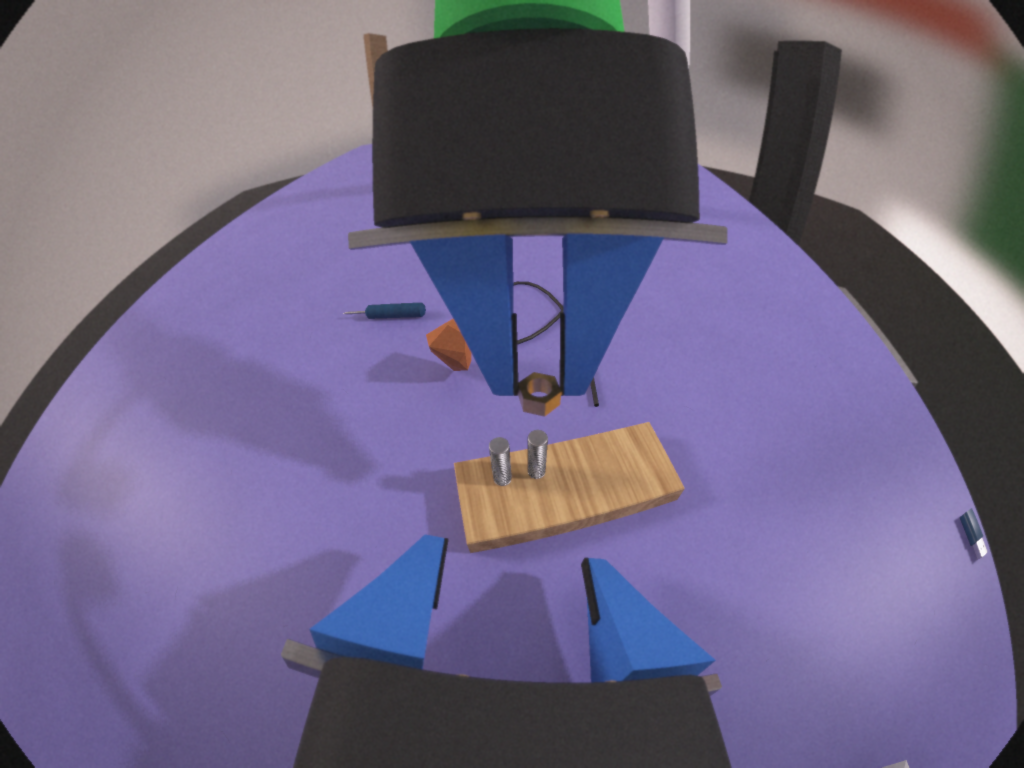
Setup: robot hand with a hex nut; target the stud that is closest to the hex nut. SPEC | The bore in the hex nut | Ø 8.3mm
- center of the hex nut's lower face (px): [539, 400]
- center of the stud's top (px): [537, 437]
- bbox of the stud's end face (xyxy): [527, 429, 547, 445]
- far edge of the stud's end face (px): [538, 429]
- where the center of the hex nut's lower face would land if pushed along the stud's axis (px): [537, 436]
